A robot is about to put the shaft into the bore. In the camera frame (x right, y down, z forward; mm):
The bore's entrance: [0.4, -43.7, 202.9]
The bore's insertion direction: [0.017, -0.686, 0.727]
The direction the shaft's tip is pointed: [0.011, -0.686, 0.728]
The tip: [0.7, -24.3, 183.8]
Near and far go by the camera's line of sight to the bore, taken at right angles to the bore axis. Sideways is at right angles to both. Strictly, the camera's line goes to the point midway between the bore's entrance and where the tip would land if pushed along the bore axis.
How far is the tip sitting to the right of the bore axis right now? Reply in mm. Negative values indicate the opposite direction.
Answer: 0.8
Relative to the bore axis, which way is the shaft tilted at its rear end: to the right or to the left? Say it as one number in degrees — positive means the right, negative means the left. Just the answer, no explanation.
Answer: 0
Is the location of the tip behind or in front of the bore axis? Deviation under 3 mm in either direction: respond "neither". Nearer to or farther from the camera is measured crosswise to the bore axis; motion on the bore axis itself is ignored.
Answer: neither
